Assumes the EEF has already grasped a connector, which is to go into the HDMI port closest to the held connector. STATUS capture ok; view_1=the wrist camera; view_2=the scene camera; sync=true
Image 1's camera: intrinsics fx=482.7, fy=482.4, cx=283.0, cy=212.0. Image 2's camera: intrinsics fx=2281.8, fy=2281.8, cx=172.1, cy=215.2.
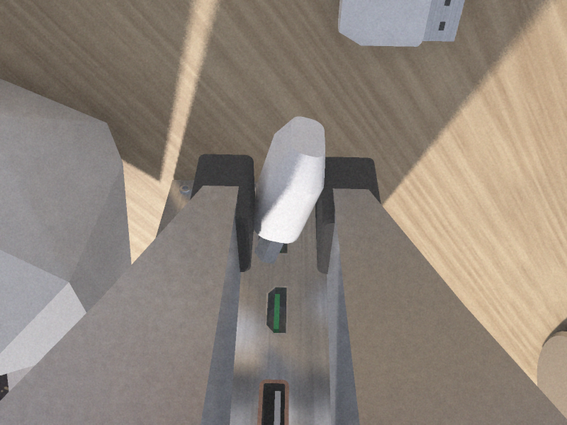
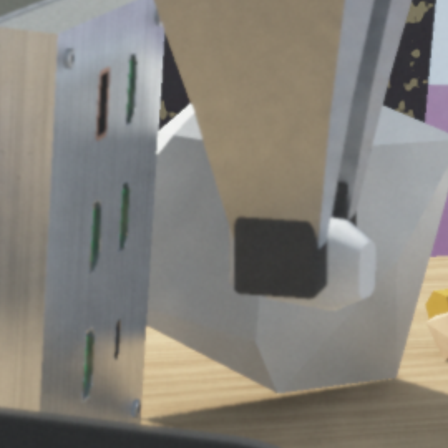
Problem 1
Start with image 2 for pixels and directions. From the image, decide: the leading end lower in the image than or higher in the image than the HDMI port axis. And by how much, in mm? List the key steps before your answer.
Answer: Leading end at [234, 248], HDMI port at [95, 235]
Gap along the axis ≈ 28.4 mm
Pushed straight in, it lands at [100, 228]
Its miss has a component of 7.6 px toward the top of the picture
Scale that way ≈ 4.95 px/mm
Offset = 7.6 / 4.95 = 1.5 mm
Answer: Higher, 1.5 mm
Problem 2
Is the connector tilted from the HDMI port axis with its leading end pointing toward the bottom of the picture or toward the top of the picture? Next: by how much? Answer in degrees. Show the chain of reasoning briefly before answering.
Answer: Leading end at [234, 248]
30 mm back along its center line: [367, 270]
If it were straight, that would be at [381, 269]
The difference has a component of 2.6 px toward the bottom of the picture
At about 5.16 px/mm, that's 2.6 / 5.16 = 0.5 mm
Its rear end leans asin(0.5 / 30) = 1° that way, so its leading end points toward the top of the picture
Answer: Up, 1 degree
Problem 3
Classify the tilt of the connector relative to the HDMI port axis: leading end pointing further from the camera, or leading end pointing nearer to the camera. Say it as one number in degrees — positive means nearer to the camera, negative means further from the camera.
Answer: -16
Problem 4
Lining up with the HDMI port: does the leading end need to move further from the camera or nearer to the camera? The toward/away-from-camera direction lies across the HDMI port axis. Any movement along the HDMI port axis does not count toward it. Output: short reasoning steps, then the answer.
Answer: Image 2: leading end at [234, 248], HDMI port at [95, 235]
Image 1: leading end at [265, 237], HDMI port at [276, 309]
Let g be the gap along the axis, d the offset away from image 2's camera, and s the offset downward in image 2
s ≈ -1.5 mm
In image 2 it looks 27.7 mm out along the axis: 0.95 g + 0.31 d = 27.7
In image 1 it looks -2.7 mm across the axis (right is positive): -0.95 d + 0.3 s = -2.7
Solving: g = 28.4 mm, d = 2.4 mm
Answer: Nearer
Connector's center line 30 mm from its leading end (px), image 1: [308, 136]
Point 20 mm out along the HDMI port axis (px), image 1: [277, 259]
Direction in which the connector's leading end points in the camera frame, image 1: [-0.28, 0.65, 0.71]
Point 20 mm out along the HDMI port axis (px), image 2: [190, 249]
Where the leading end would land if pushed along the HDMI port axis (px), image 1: [266, 311]
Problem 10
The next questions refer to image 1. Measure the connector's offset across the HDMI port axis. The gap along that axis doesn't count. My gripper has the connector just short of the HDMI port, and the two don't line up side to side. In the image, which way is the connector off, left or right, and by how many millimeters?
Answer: Left, 2.7 mm
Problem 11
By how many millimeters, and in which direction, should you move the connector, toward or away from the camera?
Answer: 0.7 mm away from the camera
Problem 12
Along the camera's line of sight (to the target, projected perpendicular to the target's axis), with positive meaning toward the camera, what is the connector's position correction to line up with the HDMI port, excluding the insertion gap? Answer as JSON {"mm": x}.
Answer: {"mm": -0.7}
